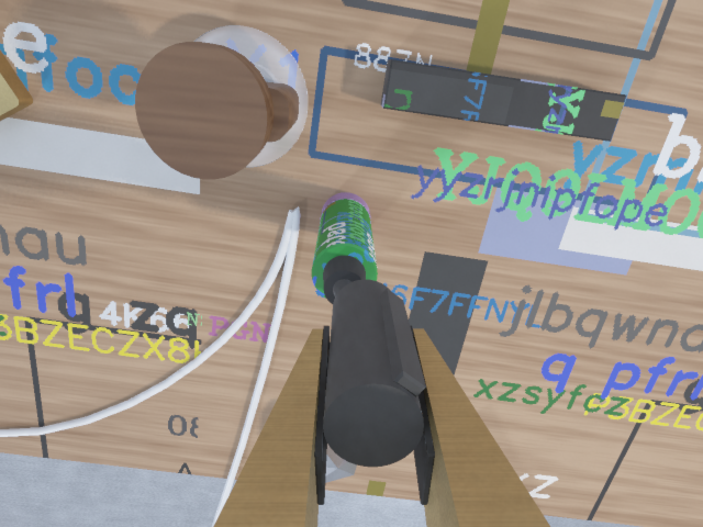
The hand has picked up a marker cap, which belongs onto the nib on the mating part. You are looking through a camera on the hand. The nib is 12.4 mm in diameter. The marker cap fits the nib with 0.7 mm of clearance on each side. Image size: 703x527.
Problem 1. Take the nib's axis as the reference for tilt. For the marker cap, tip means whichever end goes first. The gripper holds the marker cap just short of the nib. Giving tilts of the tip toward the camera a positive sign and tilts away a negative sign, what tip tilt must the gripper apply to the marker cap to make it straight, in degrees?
+3°

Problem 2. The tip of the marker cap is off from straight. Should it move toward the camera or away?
toward

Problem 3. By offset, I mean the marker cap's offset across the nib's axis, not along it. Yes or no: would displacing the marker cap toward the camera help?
Yes

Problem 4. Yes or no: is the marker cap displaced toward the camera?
No

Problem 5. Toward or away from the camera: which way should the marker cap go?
Toward the camera

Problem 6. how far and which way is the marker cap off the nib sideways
5 mm right

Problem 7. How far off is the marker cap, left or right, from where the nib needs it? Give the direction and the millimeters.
5 mm right

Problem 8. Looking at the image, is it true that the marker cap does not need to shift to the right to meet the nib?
Yes
